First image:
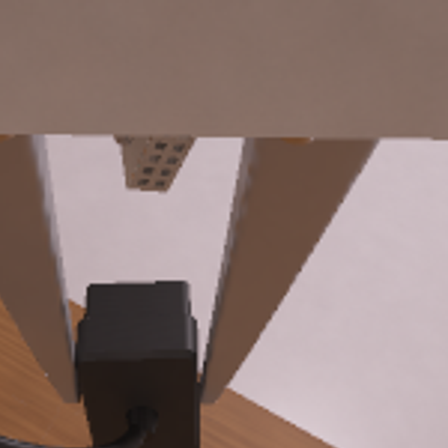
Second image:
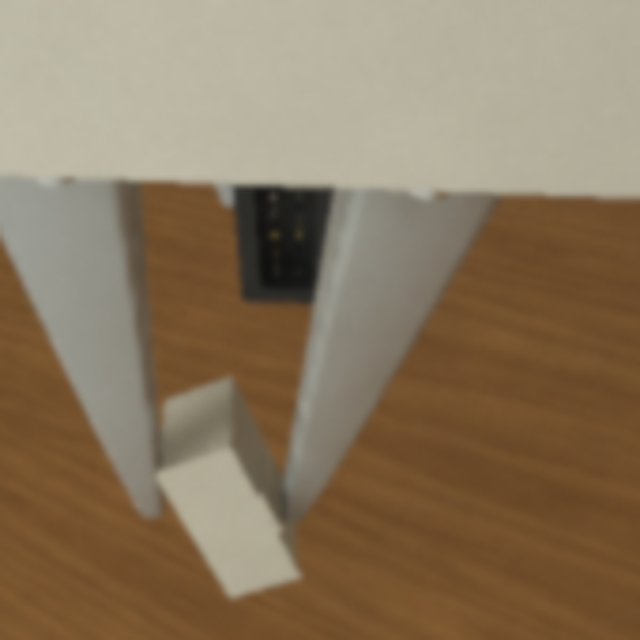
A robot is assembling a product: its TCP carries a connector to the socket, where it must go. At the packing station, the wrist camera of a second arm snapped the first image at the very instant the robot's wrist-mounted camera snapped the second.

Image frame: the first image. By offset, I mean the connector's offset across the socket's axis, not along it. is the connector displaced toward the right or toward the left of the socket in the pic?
toward the right

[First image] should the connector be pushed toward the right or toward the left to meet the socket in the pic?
toward the left

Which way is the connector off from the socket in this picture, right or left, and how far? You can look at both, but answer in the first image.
Right, 5 mm

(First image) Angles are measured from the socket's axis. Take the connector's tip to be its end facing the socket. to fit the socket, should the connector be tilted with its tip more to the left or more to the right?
left

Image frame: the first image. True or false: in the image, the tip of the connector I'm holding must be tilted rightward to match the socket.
False

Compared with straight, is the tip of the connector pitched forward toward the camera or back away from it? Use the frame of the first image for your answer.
The tip is pitched back away from the camera.

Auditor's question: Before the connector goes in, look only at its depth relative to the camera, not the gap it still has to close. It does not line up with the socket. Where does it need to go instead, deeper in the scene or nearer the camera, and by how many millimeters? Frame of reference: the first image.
Deeper in the scene, 5 mm

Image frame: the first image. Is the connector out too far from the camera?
No
